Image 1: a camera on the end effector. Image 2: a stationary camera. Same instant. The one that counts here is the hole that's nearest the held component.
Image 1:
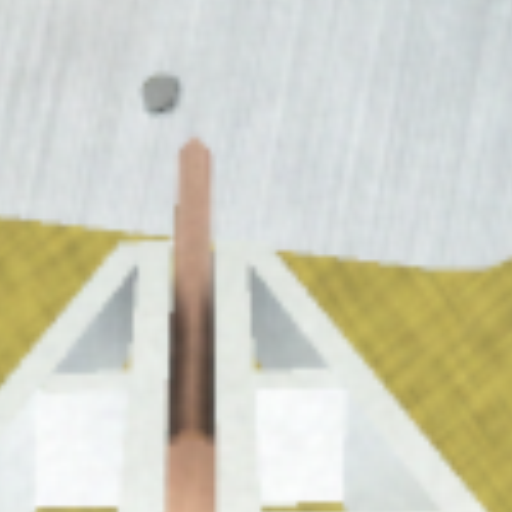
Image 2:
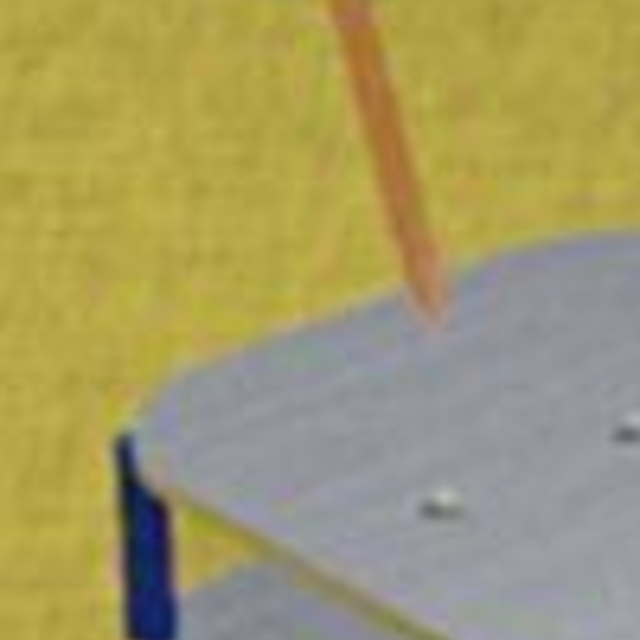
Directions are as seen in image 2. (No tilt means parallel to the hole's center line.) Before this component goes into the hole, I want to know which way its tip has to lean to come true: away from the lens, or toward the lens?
Away from the lens
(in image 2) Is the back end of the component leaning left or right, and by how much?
Left, 12°
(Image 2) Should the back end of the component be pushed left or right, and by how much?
Right, 12°
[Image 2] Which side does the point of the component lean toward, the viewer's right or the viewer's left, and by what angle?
The viewer's right, 12°
